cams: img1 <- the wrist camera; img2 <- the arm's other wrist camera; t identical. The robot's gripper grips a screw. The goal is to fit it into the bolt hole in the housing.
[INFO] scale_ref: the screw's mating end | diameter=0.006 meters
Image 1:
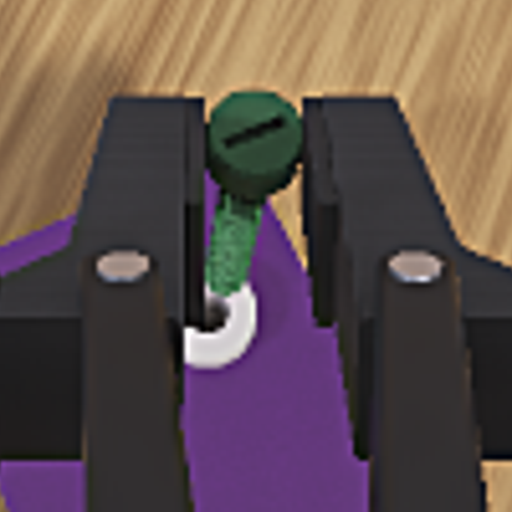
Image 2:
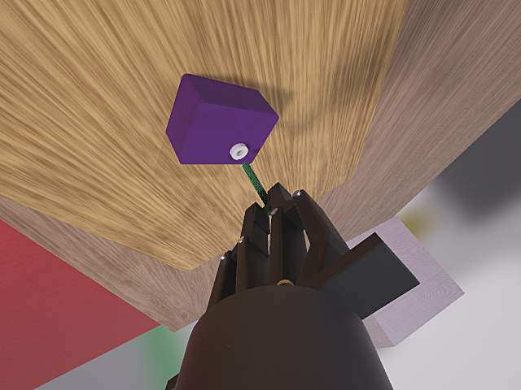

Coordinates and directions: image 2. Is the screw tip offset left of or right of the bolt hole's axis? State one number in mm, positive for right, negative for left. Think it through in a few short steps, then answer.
Leading end at (245, 164), bolt hole at (240, 153)
Gap along the axis ≈ 10.2 mm
Pushed straight in, it lands at (239, 155)
Its miss has a component of 1.8 px left
Scale that way ≈ 1.26 px/mm
Offset = 1.8 / 1.26 = 1.4 mm
Answer: -1.4
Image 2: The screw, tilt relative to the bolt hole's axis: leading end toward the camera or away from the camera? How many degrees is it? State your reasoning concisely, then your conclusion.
If it were straight, the screw would be seen about 56° from end-on
It's seen about 59° from end-on
Its tail end leans 59 - 56 = 3° away from the camera, so its leading end points toward the camera
Answer: toward, 3 degrees
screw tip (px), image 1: (224, 276)
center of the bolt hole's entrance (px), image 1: (207, 311)
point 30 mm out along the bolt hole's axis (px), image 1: (215, 241)
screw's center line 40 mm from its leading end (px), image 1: (252, 151)
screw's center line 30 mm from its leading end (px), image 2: (263, 195)
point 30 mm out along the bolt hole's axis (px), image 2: (257, 181)
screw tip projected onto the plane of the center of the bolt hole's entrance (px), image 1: (221, 298)
